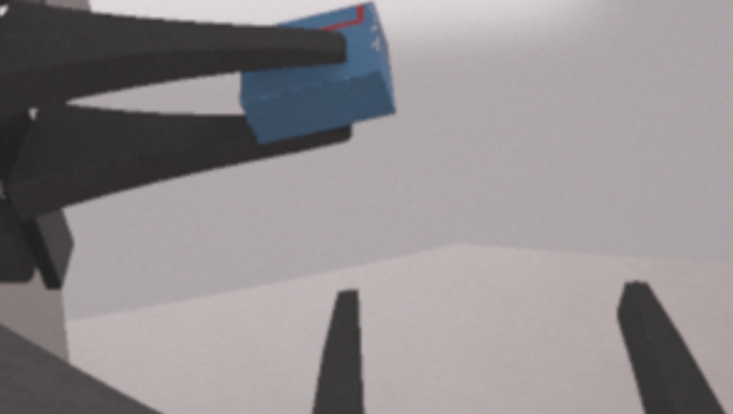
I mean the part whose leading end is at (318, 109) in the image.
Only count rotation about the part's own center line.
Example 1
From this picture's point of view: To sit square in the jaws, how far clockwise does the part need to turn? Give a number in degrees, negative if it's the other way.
11.8
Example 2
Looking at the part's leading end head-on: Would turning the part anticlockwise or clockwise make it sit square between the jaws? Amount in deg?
clockwise, 11.8 degrees
